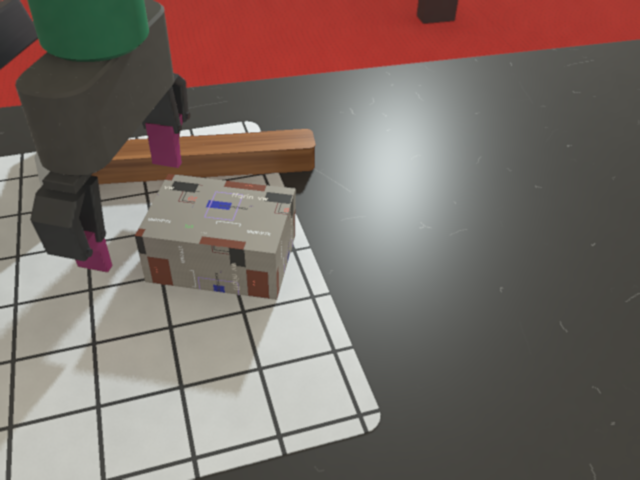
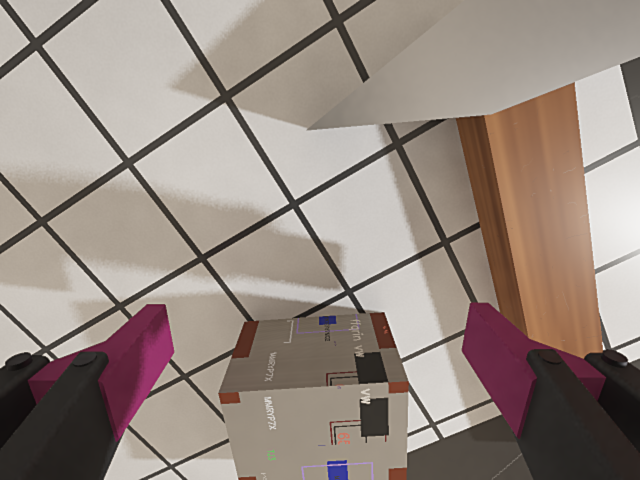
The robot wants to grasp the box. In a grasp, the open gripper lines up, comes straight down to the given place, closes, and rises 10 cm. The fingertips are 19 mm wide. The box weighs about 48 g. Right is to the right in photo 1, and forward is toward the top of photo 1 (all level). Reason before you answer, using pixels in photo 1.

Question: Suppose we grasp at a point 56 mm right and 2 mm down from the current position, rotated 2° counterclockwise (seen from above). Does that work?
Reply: Open fingertips: (199, 267) and (245, 169)
Their height above the table: 27 mm
Way in: clear.
The fingers overlap it by 12 mm from their tips.
Width at the pads: 59 mm
Once gripped, the pads press on it head-on.
Weight: about 48 g
Center of mass: (221, 235), 1 mm horizontally from the middle of where it's gripped
The pads can hold that.
Answer: Yes
